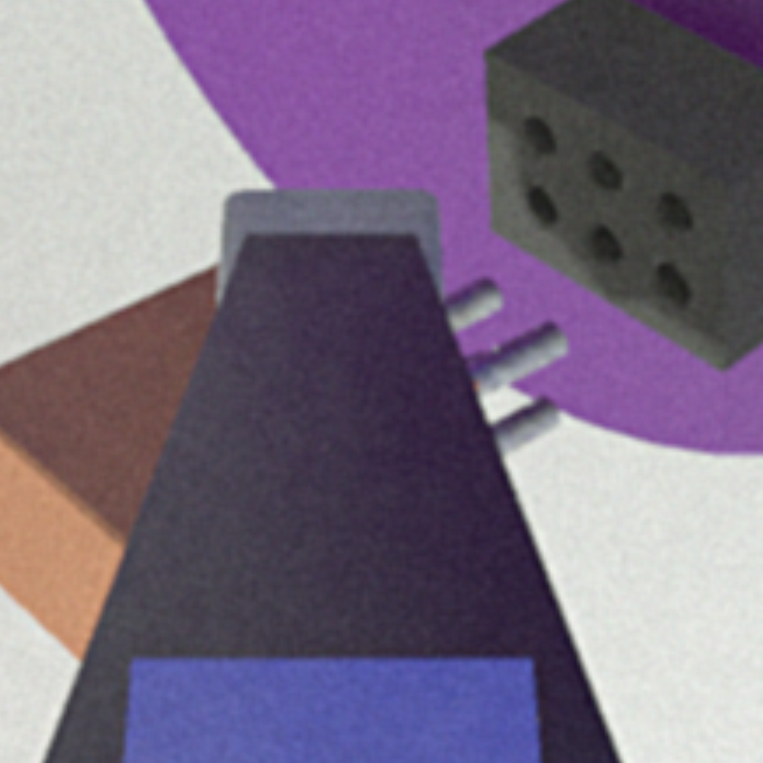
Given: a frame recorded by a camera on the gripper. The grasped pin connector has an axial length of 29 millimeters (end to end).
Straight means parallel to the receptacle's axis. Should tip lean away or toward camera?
toward
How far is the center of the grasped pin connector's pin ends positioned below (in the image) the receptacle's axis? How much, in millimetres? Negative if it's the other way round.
2
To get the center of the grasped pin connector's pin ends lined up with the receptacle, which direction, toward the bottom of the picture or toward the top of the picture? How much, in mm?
2 mm up
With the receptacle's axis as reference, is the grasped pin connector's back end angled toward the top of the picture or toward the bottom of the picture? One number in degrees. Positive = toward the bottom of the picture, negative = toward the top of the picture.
-6
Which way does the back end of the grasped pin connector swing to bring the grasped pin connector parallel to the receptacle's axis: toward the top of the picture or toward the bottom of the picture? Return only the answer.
Down
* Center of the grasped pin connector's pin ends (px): (487, 330)
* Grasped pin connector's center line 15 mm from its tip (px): (273, 440)
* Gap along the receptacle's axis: 10 mm
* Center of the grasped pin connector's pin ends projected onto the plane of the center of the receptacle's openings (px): (613, 244)
